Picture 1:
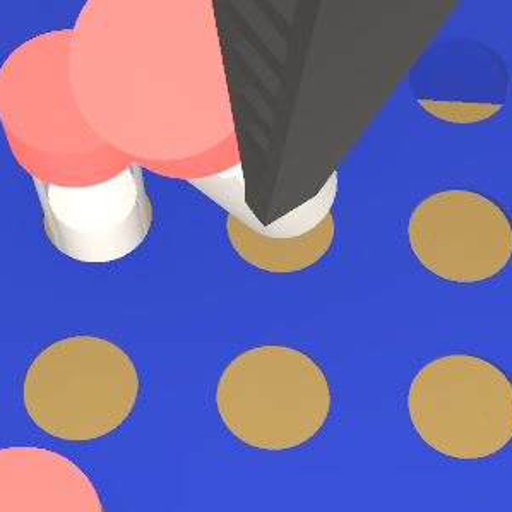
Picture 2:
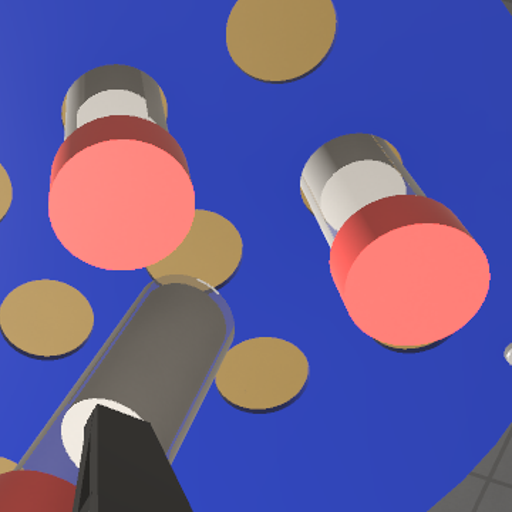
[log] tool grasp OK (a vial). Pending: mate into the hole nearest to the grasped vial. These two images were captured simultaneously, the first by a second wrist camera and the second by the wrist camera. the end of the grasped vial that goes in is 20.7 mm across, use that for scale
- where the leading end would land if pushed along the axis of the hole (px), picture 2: [176, 260]
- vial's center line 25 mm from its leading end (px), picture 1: [256, 154]
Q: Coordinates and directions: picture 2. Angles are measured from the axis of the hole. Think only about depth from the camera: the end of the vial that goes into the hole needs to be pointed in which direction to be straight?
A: Toward the camera
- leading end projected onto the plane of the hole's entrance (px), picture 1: [278, 241]
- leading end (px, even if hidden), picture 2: [186, 317]
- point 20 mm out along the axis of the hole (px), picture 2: [203, 301]
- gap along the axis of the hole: 23 mm
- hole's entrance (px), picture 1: [280, 223]
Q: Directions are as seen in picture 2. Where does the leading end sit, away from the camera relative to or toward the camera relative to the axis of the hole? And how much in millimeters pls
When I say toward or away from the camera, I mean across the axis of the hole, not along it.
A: 1 mm away
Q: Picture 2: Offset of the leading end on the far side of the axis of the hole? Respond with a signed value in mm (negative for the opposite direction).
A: 1
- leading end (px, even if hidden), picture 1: [283, 184]
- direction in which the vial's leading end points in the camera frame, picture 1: [0.17, 0.00, 0.99]
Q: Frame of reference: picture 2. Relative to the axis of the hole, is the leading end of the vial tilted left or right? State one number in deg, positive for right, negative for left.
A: 22
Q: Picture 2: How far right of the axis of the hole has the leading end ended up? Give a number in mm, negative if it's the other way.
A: -4
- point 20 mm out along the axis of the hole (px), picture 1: [284, 173]
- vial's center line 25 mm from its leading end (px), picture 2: [145, 384]
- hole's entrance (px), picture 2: [193, 253]
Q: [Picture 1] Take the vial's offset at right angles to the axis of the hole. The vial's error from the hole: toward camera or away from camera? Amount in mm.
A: Toward camera, 4 mm.
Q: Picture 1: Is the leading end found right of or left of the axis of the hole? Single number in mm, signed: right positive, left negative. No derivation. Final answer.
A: 0
